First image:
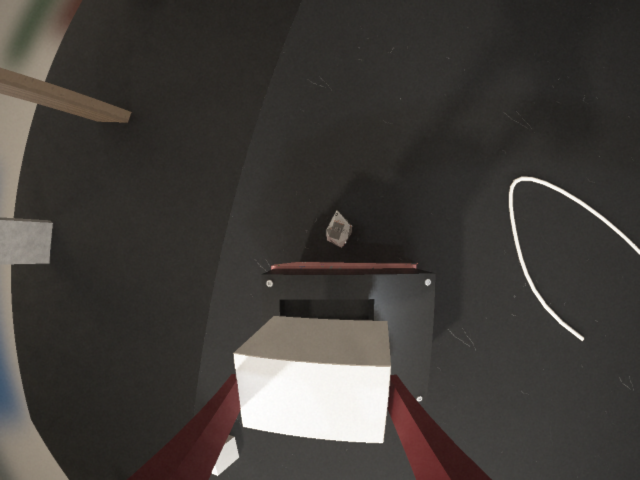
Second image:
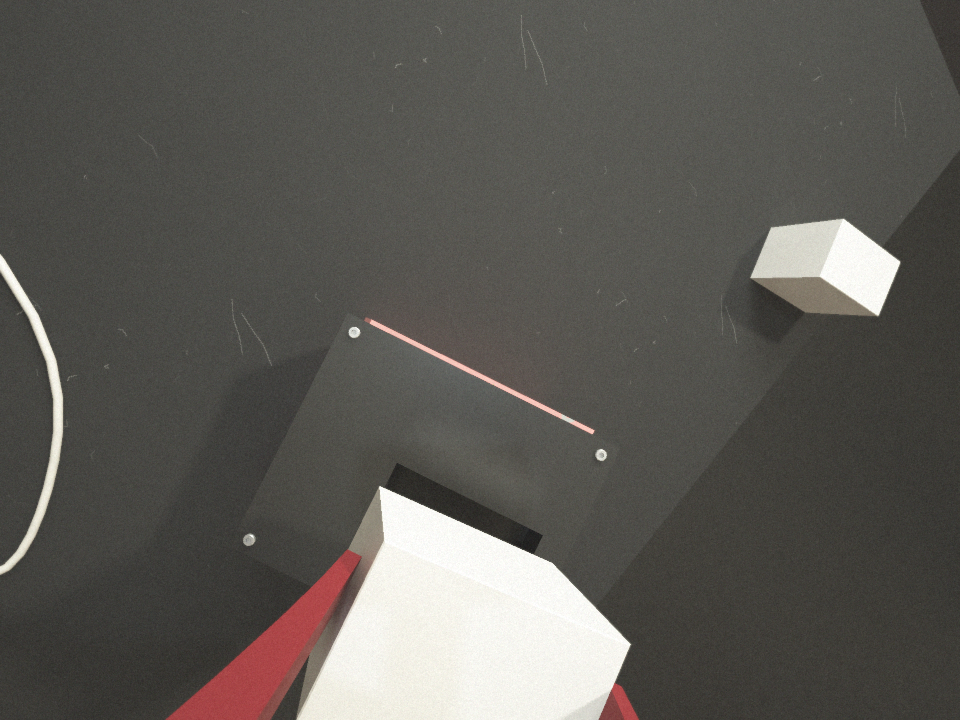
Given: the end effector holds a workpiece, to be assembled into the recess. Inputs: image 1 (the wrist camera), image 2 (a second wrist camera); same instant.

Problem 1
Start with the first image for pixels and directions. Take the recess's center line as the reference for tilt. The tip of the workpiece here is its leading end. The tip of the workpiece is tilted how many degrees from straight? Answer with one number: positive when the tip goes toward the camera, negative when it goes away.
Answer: +4.4°
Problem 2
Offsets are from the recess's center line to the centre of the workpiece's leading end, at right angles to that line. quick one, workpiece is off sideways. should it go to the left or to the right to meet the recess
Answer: to the left
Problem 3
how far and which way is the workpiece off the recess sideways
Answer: 0.6 mm right
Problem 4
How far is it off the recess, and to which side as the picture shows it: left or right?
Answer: 0.6 mm to the right
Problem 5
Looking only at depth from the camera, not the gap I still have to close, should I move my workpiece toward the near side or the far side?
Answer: Toward the near side.
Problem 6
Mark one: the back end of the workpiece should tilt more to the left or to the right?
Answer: right
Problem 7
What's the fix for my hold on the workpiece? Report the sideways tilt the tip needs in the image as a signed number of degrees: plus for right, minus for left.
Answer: -10.2°
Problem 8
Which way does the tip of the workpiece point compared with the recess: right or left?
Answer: Right
